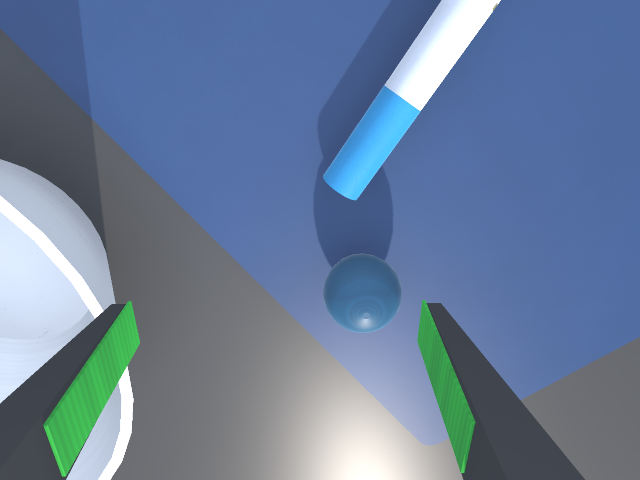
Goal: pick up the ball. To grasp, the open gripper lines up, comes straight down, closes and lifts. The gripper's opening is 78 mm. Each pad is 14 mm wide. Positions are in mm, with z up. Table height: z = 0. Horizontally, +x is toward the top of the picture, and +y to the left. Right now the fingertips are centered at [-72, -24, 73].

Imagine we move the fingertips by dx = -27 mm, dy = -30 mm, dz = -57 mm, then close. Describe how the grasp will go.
It's held firmly, and lifts cleanly.

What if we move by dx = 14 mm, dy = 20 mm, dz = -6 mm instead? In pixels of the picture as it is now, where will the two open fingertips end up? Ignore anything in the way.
[62, 268] and [346, 267]

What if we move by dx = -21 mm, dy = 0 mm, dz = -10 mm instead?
[159, 358] and [406, 357]
